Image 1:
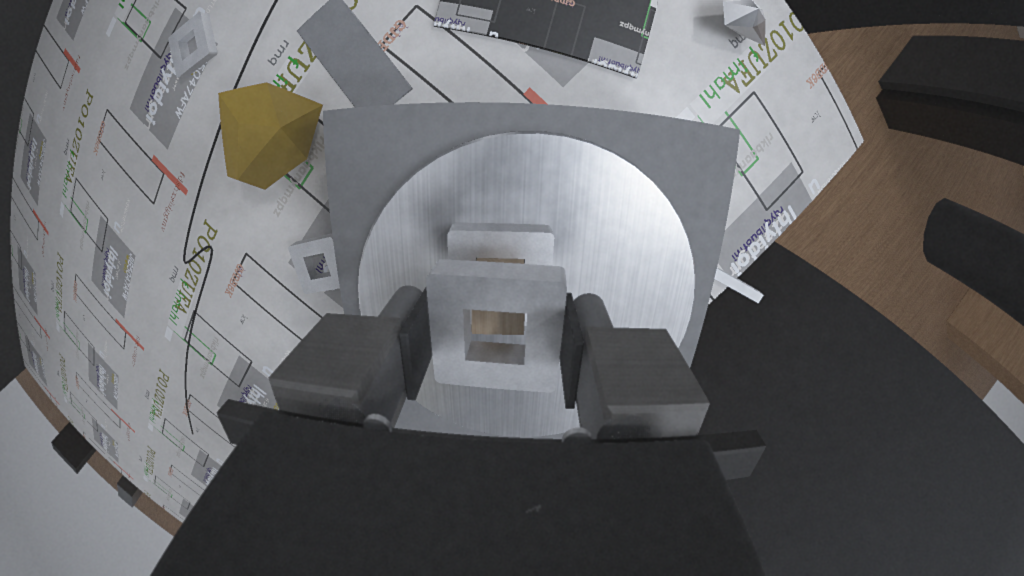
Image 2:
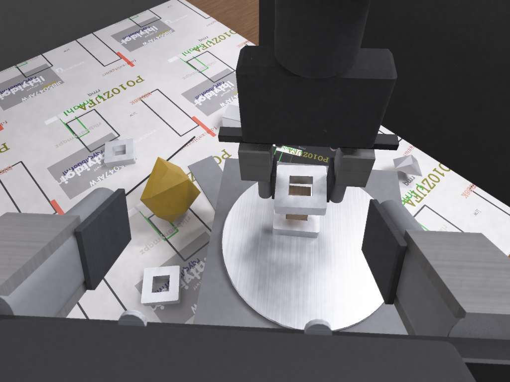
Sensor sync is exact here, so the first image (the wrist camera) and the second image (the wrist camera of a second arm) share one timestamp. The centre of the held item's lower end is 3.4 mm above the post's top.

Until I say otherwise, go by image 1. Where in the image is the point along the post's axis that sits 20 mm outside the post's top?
(496, 346)

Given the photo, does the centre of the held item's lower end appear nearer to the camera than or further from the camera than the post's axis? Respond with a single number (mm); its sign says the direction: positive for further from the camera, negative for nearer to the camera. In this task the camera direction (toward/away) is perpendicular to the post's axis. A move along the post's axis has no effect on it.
1

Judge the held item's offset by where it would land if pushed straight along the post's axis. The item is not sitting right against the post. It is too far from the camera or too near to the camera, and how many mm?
Too far from the camera, by 1 mm.

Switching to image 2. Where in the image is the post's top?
(299, 194)

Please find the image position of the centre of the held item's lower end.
(300, 193)

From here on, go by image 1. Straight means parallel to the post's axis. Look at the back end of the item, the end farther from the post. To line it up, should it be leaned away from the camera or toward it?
Toward it

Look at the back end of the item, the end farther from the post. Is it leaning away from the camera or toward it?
Away

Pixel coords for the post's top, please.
(498, 311)

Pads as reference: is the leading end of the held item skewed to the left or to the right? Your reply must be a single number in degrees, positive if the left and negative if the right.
-3

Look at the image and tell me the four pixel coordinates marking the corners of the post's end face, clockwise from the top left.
(470, 286), (526, 287), (524, 335), (471, 333)

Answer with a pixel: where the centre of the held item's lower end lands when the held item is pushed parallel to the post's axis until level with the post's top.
(499, 313)

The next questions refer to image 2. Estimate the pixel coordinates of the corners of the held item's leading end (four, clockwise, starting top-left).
(277, 172), (325, 174), (325, 215), (274, 213)

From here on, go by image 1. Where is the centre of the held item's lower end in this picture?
(498, 318)

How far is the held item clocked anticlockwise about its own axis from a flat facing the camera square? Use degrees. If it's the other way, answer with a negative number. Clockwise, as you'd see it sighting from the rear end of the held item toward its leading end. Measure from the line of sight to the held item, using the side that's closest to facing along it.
10

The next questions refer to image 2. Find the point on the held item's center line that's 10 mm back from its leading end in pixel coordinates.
(300, 186)

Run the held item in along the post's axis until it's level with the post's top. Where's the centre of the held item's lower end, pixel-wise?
(300, 195)

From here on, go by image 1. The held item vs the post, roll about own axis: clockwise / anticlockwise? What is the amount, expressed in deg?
0°

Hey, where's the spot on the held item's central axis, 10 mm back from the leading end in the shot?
(494, 336)

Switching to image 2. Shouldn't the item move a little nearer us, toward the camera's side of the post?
No

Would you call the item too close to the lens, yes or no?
Yes

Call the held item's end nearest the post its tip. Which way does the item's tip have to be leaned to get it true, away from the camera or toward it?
Toward

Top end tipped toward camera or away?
toward
